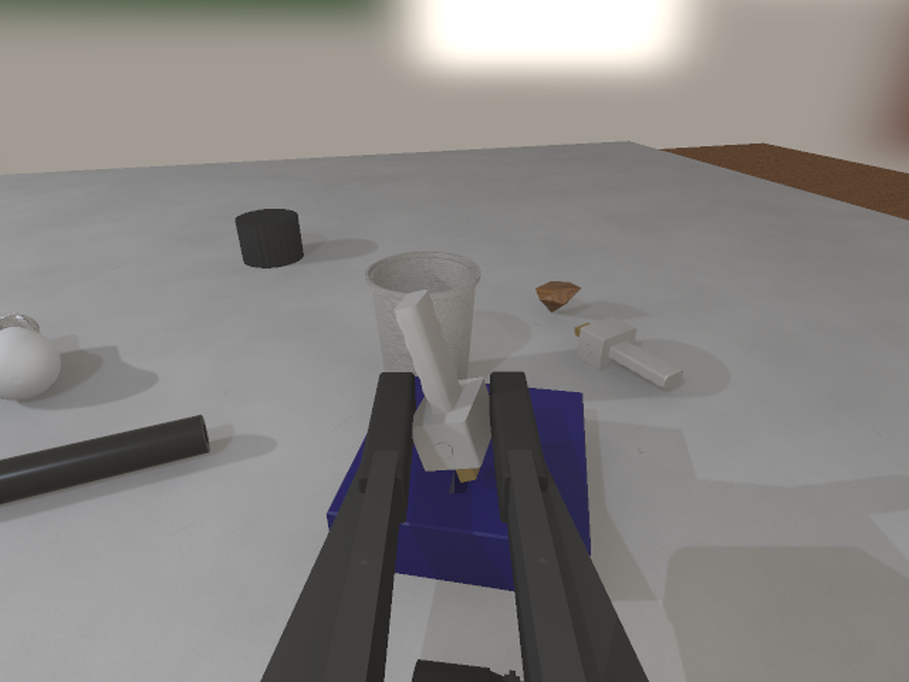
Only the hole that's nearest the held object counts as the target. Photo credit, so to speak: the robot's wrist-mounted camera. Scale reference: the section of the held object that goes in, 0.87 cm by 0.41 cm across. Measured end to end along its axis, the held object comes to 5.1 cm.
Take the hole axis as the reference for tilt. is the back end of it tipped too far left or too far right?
left
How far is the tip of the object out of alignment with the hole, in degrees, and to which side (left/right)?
17 degrees, right
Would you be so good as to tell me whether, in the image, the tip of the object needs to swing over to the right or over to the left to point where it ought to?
It needs to swing 17° over to the left.
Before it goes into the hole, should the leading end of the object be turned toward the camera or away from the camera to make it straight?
away
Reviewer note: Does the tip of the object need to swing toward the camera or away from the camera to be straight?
The tip needs to swing 6° away from the camera.
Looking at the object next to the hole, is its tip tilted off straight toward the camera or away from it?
Its tip is tilted off toward the camera.
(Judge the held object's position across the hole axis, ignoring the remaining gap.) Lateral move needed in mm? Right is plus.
-3.2 mm
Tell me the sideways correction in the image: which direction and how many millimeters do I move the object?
Left, 3.2 mm
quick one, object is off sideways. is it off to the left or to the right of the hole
to the right
